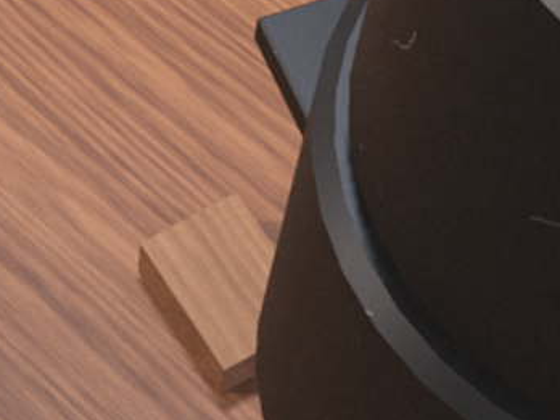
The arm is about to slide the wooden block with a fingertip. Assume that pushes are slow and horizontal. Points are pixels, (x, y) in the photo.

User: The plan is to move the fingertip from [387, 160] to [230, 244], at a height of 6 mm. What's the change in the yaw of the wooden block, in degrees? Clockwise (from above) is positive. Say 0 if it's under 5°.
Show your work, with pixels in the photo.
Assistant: In the photo, it goes mostly left.
The center of mass is at [227, 292].
The push's line passes above the center of mass.
Pushing left, above the center of mass, turns it counterclockwise.
Answer: -28
